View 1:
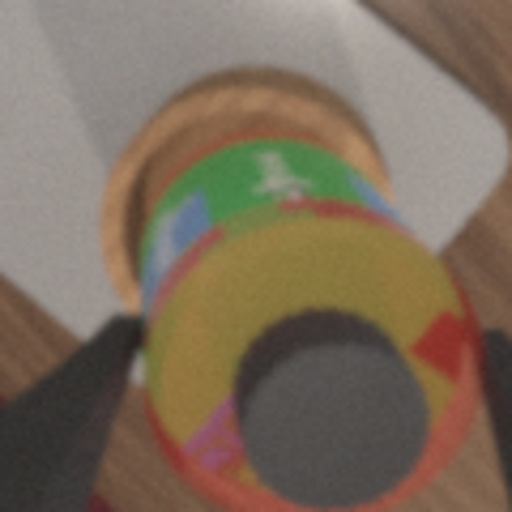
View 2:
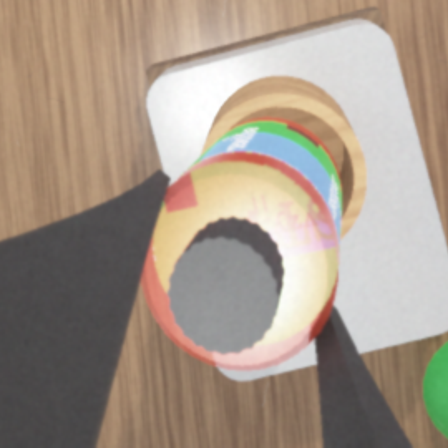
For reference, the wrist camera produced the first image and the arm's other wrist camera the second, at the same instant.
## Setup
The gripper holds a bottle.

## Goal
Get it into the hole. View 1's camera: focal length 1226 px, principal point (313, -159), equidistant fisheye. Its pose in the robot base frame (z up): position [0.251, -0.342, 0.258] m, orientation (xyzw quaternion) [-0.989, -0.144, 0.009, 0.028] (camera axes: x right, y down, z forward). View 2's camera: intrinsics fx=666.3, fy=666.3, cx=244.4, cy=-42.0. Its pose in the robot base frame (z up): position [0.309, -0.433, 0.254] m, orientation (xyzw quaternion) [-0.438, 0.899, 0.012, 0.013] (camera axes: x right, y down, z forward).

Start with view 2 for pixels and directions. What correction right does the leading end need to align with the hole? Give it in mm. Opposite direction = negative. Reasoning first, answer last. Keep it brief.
Leading end at (270, 187), hole at (281, 178)
Gap along the axis ≈ 11.8 mm
Pushed straight in, it lands at (270, 173)
Its miss has a component of 11.0 px left
Scale that way ≈ 3.43 px/mm
Offset = 11.0 / 3.43 = 3.2 mm
Answer: 3.2
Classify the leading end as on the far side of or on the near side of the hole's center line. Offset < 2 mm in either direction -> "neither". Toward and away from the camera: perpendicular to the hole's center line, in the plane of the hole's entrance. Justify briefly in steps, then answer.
View 2: leading end at (270, 187), hole at (281, 178)
View 1: leading end at (265, 249), hole at (247, 234)
Let g be the gap along the axis, d the offset away from view 2's camera, and s the offset to the right in view 2
s ≈ -3.2 mm
In view 2 it looks 2.3 mm out along the axis: 0.32 g + 0.95 d + 0.02 s = 2.3
In view 1 it looks 1.6 mm out along the axis: 0.27 g - 0.61 d + 0.75 s = 1.6
Solving: g = 11.6 mm, d = -1.4 mm
Answer: neither
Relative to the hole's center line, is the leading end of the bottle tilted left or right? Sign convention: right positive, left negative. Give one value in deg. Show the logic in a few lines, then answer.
Leading end at (270, 187)
50 mm back along its center line: (241, 253)
If it were straight, that would be at (272, 276)
The difference has a component of 29.9 px left
At about 5.01 px/mm, that's 29.9 / 5.01 = 6.0 mm
Its back end leans asin(6.0 / 50) = 7° that way, so its leading end points right
Answer: 7
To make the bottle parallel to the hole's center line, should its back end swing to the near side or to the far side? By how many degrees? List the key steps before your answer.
Leading end at (270, 187)
50 mm back along its center line: (241, 253)
If it were straight, that would be at (272, 276)
The difference has a component of 22.8 px to the near side
At about 5.0 px/mm, that's 22.8 / 5.0 = 4.6 mm
Its back end leans asin(4.6 / 50) = 5° that way, so its leading end points to the far side
Answer: Far side, 5 degrees
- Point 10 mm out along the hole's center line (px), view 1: (243, 250)
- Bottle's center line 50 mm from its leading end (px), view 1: (309, 361)
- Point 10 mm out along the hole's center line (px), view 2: (282, 190)
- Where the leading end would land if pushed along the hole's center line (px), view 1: (268, 230)
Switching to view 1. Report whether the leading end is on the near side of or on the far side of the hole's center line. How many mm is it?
Near side, 1.5 mm
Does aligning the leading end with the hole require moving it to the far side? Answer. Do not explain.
Yes
